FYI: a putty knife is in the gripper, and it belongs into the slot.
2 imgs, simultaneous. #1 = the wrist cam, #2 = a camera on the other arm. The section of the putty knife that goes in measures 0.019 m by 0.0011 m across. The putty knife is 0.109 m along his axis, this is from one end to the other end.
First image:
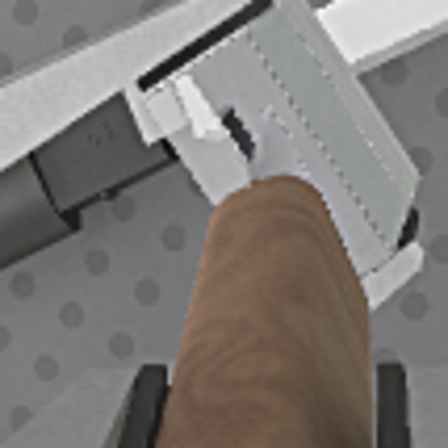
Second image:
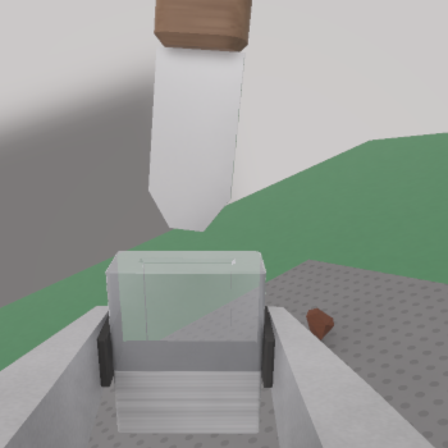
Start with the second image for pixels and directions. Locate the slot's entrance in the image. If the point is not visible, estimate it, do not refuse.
(187, 260)

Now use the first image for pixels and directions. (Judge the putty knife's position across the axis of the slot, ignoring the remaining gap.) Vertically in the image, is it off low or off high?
High

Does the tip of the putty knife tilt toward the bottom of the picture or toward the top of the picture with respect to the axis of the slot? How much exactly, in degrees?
1.3 deg up

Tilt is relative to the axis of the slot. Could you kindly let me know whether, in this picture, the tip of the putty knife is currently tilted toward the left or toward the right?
The tip is tilted toward the left.

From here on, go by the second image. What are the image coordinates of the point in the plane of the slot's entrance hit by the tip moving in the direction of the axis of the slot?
(186, 252)

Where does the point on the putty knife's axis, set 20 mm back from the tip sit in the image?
(193, 139)

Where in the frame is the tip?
(186, 229)

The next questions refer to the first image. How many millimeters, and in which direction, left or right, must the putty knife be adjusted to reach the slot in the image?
4.8 mm, left

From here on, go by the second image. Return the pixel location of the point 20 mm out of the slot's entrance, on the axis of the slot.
(186, 169)

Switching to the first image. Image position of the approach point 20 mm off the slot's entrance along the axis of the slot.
(240, 223)

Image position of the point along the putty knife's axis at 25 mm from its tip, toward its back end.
(294, 224)

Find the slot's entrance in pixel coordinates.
(268, 180)

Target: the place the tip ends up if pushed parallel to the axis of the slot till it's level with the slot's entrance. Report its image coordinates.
(306, 152)

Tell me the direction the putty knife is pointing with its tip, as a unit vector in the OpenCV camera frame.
[-0.01, -0.36, 0.93]

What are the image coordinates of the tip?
(299, 163)

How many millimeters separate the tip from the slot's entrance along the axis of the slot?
5.6 mm

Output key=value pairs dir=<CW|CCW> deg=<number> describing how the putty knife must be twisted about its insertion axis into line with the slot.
dir=CCW deg=10.7

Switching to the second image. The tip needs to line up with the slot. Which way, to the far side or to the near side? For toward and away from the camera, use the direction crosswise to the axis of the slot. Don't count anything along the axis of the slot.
Near side

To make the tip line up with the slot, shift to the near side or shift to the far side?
Near side
